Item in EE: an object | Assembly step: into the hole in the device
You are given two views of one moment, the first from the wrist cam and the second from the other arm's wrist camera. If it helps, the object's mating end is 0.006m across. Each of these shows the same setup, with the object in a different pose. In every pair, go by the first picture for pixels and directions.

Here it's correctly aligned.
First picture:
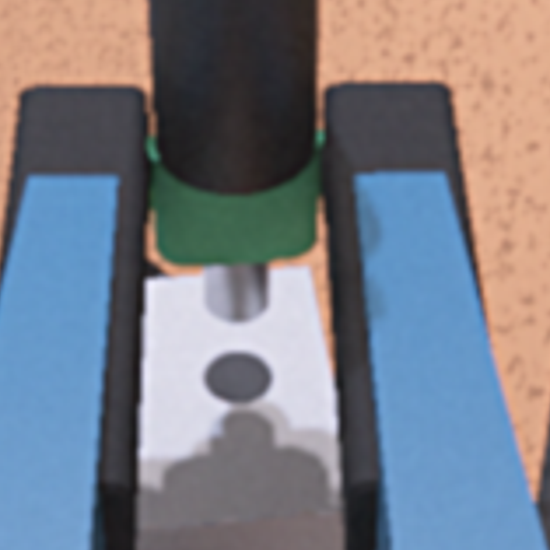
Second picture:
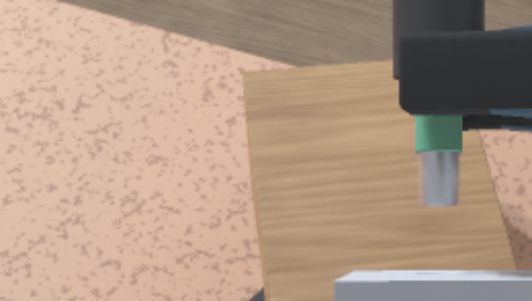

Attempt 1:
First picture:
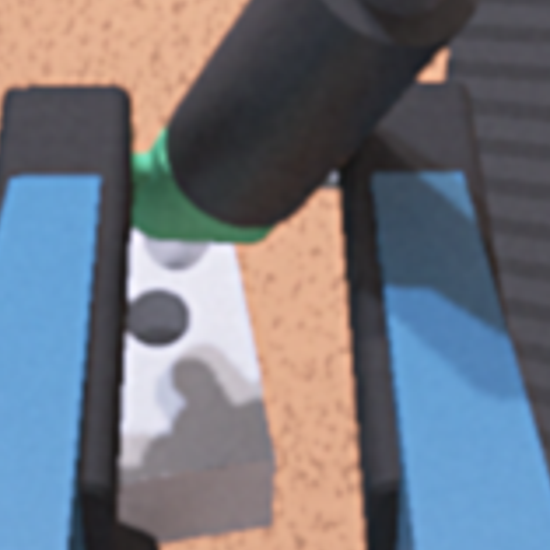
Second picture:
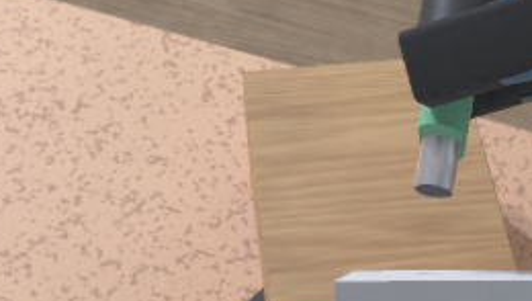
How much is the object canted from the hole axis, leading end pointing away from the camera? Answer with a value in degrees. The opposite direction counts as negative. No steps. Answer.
7
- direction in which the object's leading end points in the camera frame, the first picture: [-0.30, 0.48, 0.82]

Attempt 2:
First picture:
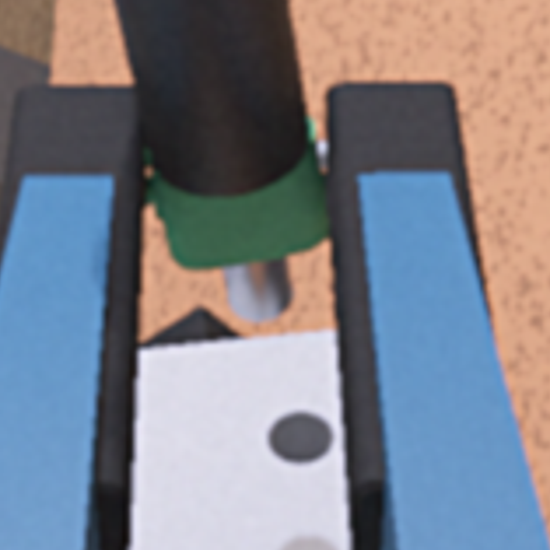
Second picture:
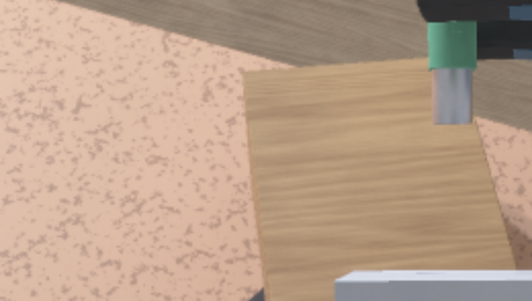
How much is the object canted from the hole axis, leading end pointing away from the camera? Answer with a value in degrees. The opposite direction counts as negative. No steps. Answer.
0
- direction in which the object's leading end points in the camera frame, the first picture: [0.17, 0.77, 0.61]

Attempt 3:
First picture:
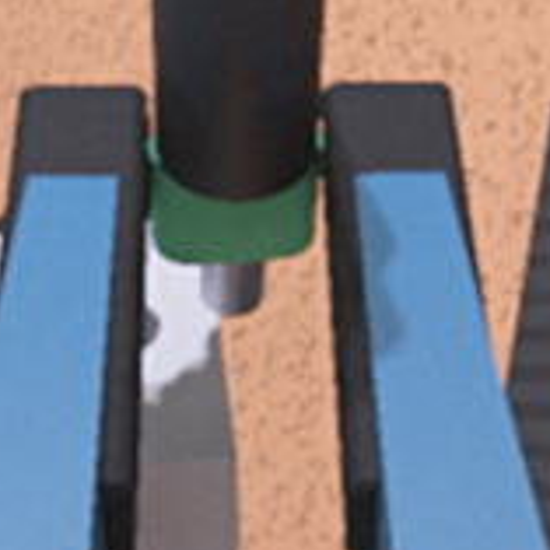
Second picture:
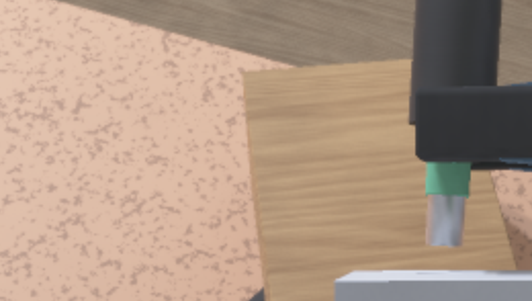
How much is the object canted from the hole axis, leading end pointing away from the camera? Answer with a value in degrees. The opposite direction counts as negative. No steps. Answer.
4
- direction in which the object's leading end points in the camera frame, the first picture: [0.01, 0.75, 0.66]

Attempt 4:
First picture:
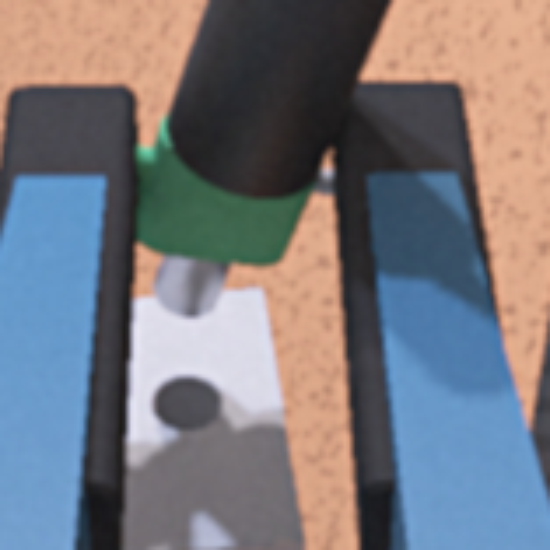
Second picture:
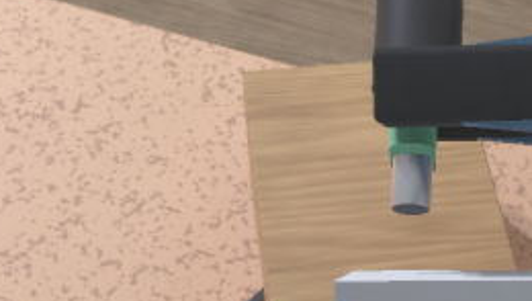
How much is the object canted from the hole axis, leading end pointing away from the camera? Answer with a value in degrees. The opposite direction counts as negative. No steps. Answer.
1
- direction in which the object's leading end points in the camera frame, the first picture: [-0.26, 0.75, 0.60]

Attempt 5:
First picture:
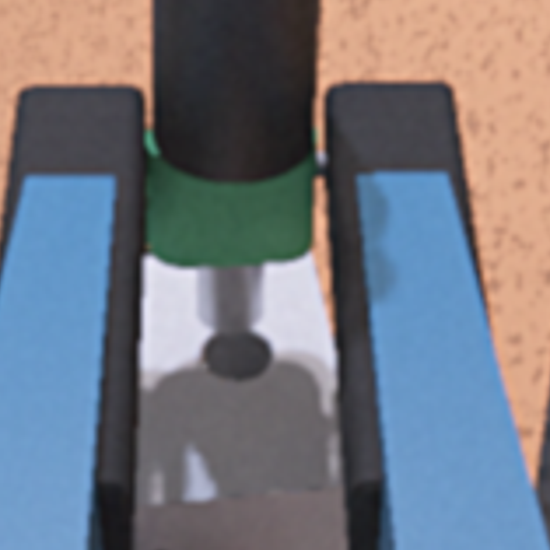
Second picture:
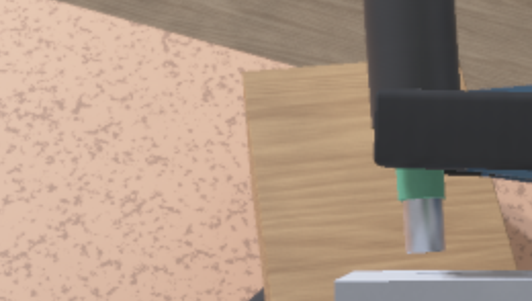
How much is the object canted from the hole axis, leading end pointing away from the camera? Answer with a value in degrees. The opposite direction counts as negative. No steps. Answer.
-4
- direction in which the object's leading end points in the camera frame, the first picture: [0.00, 0.85, 0.52]
